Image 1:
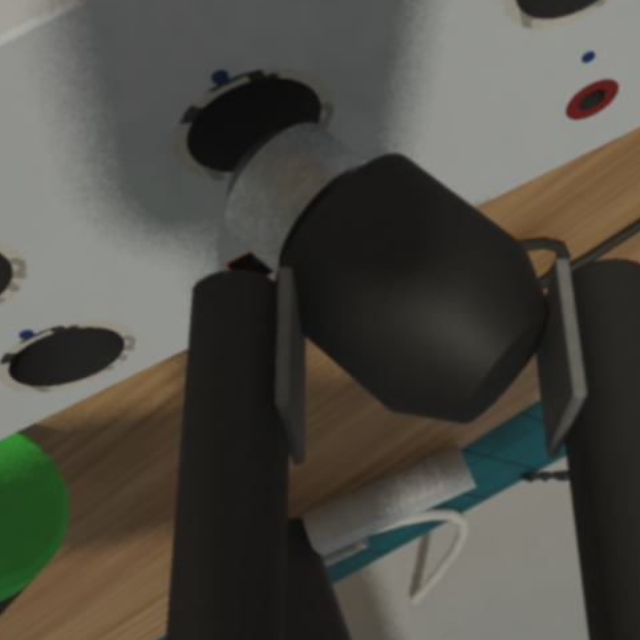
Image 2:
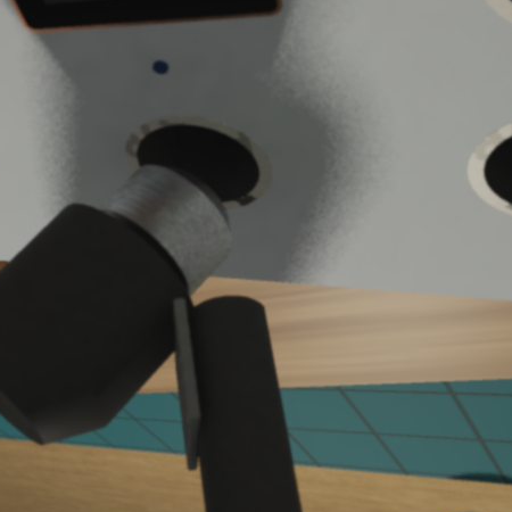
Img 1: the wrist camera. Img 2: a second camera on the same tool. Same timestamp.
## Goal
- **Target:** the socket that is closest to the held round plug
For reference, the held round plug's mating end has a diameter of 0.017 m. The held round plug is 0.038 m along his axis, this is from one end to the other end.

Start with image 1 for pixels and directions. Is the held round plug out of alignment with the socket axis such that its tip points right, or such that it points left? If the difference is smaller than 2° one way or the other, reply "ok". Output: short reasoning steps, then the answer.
Tip at (263, 170)
30 mm back along its center line: (449, 321)
If it were straight, that would be at (351, 384)
The difference has a component of 116.2 px right
At about 9.15 px/mm, that's 116.2 / 9.15 = 12.7 mm
Its back end leans asin(12.7 / 30) = 25° that way, so its tip points left
=> Left
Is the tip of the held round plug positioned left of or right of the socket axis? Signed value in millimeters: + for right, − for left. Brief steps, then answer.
Tip at (263, 170), socket at (255, 127)
Gap along the axis ≈ 6.3 mm
Pushed straight in, it lands at (247, 131)
Its miss has a component of 8.6 px left
Scale that way ≈ 8.06 px/mm
Offset = 8.6 / 8.06 = 1.1 mm
=> -1.1
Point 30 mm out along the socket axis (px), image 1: (339, 330)
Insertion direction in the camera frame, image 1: [-0.37, -0.80, 0.47]
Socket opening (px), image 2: (196, 165)
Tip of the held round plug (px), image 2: (193, 201)
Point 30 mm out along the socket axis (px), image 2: (141, 353)
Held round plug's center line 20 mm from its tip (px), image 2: (96, 301)
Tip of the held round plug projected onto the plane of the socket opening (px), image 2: (204, 165)
